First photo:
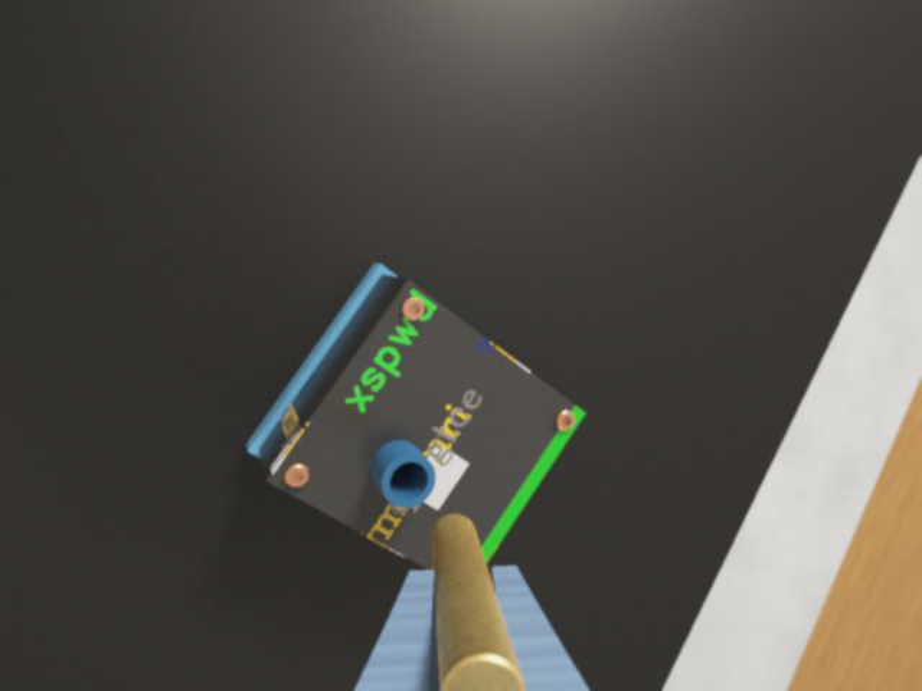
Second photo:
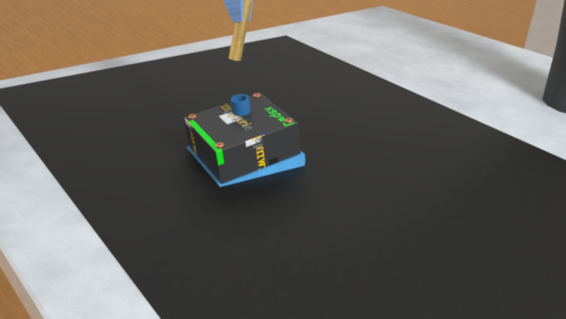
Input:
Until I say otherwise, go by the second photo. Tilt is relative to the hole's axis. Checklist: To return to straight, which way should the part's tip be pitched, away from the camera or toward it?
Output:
The tip should be pitched 9° away from the camera.
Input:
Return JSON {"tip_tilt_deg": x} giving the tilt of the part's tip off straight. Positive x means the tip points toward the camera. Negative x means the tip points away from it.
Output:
{"tip_tilt_deg": 9}
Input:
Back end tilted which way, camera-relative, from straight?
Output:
Away from the camera.
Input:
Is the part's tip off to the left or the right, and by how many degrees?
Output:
The left, 18°
